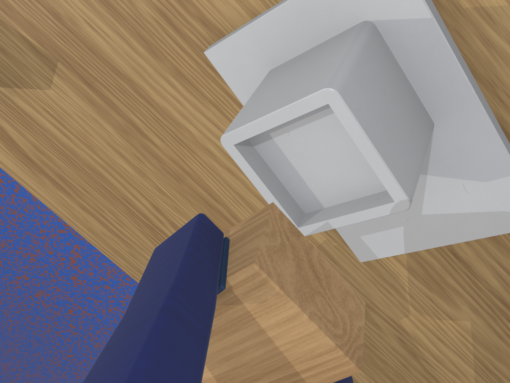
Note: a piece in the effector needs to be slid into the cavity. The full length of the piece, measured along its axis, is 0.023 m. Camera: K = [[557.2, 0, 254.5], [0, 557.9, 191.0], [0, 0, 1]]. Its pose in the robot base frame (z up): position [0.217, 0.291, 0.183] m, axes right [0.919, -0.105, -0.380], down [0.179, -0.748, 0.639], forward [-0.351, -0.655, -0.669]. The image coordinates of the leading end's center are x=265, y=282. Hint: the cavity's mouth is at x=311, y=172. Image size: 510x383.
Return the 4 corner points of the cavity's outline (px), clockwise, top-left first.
x=233, y=145, x=328, y=103, x=394, y=201, x=298, y=227
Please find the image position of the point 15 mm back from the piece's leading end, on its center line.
x=254, y=325
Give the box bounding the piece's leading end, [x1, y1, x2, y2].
[172, 203, 362, 347]
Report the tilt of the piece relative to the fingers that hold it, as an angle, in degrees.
15
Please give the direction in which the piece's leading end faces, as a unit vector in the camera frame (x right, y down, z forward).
[0.20, -0.54, 0.82]
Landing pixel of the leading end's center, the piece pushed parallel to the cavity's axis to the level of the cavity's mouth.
x=322, y=165
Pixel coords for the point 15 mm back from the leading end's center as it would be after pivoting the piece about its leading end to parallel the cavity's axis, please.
x=242, y=329
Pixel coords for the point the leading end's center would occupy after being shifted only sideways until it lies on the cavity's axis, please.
x=253, y=287
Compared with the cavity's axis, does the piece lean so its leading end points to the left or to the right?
left
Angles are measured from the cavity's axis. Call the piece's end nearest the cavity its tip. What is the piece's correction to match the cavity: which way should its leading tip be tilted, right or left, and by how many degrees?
Right, 8 degrees
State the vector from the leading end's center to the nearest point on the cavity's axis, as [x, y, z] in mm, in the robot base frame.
[-3.8, -3.7, 0.0]
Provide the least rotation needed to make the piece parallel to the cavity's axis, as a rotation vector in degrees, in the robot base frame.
[9, -12, 0]
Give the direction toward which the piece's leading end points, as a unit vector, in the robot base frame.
[-0.20, -0.15, -0.97]
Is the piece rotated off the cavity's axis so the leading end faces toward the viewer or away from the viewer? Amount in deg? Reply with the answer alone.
13° away
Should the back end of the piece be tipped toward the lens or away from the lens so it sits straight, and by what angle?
Away from the lens, 13°
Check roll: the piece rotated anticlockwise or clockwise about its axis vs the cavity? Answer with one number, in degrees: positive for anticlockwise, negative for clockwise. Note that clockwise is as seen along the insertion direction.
6
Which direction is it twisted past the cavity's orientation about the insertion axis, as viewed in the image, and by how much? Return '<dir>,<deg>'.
counterclockwise,6
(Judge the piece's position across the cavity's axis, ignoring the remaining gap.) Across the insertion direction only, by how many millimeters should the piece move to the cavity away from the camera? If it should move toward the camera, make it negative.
+4.8 mm
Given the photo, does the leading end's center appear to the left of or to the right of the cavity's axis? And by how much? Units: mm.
2.2 mm right
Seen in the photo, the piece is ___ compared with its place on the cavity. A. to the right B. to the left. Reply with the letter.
A
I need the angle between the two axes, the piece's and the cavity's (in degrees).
15
